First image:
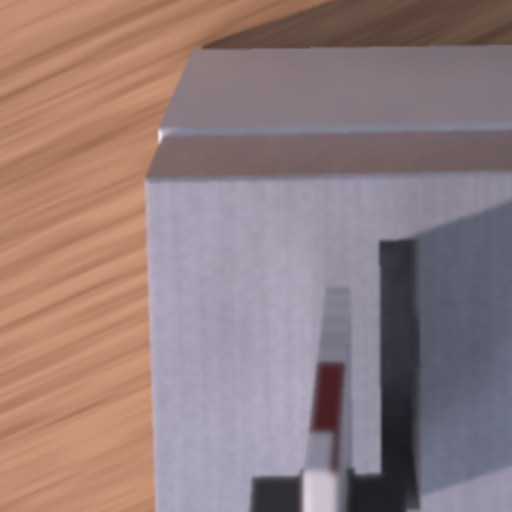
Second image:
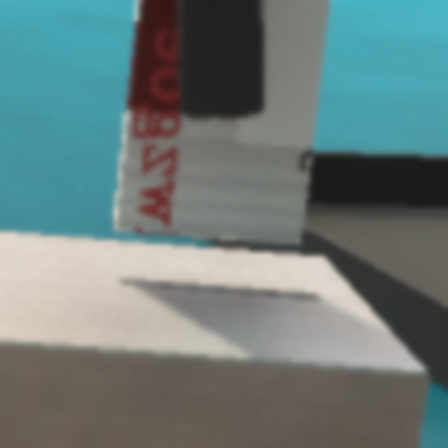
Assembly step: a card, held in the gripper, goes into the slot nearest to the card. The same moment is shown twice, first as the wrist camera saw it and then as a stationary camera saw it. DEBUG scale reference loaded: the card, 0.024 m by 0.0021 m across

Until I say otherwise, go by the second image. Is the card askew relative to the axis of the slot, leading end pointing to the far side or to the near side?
near side
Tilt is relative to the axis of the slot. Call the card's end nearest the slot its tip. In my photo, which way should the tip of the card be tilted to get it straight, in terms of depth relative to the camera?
Away from the camera
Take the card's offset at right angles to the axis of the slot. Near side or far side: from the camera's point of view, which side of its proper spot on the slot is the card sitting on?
Far side
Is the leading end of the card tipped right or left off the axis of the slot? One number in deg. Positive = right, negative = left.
1
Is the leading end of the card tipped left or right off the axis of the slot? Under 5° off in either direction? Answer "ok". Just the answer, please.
ok
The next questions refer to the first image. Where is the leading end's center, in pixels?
(339, 420)
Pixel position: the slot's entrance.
(400, 376)
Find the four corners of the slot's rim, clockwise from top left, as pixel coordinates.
(378, 239), (420, 238), (420, 510), (380, 511)
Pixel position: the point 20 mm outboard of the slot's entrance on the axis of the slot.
(415, 488)
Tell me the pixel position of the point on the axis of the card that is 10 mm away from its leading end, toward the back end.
(335, 477)
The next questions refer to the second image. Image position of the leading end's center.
(207, 237)
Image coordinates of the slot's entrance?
(220, 289)
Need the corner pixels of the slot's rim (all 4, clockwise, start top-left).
(118, 277), (316, 293), (322, 300), (122, 285)
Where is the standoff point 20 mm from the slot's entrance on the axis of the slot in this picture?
(240, 134)
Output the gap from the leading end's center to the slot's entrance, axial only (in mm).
5.3
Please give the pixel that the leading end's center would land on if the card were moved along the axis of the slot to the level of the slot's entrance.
(201, 277)
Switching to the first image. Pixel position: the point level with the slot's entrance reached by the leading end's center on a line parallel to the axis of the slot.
(338, 393)
